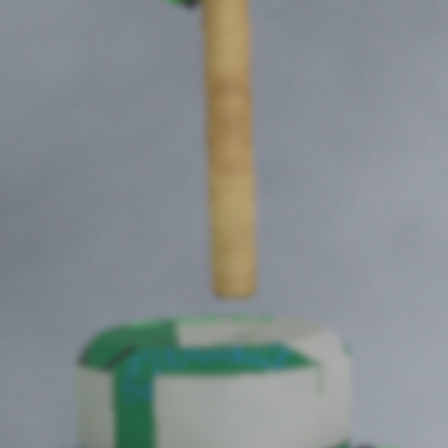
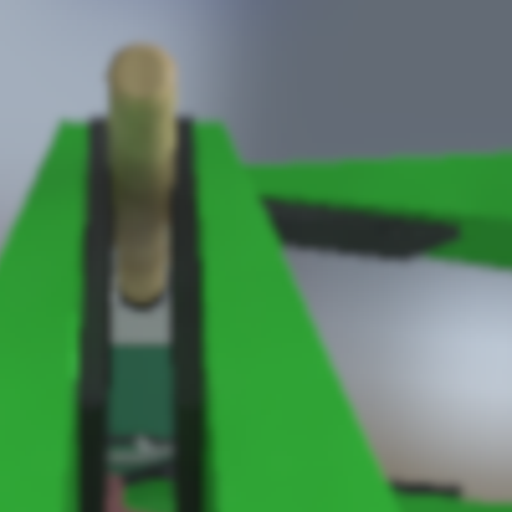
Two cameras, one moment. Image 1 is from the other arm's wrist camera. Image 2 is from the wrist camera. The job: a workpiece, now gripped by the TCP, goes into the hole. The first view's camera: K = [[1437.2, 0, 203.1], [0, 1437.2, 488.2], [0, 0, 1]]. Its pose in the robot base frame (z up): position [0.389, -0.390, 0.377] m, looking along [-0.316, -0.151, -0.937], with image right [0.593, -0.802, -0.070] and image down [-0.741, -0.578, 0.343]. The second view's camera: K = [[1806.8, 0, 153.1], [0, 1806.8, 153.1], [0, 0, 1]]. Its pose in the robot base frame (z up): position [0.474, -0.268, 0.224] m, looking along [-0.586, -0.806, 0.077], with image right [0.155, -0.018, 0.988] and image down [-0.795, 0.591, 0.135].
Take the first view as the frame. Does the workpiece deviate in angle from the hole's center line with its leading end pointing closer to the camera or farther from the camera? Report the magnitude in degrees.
closer, 0.1°
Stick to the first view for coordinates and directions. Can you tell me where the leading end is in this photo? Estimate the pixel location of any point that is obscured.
[234, 298]
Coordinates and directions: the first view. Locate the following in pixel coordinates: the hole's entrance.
[234, 332]
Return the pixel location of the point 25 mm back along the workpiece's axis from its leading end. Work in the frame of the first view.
[226, 32]
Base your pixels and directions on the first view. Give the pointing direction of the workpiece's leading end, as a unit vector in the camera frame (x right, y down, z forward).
[0.04, 0.97, 0.24]
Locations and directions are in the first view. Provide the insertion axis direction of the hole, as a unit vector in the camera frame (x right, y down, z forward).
[0.03, 0.97, 0.24]
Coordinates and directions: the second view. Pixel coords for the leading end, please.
[141, 280]
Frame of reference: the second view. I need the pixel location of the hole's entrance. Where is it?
[140, 287]
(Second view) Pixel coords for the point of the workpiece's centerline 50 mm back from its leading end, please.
[141, 145]
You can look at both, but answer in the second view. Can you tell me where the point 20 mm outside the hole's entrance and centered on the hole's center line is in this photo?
[141, 244]
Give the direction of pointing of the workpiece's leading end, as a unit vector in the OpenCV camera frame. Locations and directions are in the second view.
[-0.01, 0.26, 0.97]
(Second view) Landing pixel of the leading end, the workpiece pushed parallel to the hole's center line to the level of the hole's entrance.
[141, 286]
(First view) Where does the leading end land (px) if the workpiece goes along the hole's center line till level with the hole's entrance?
[235, 332]
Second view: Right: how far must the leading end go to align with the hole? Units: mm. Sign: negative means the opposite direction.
0.0
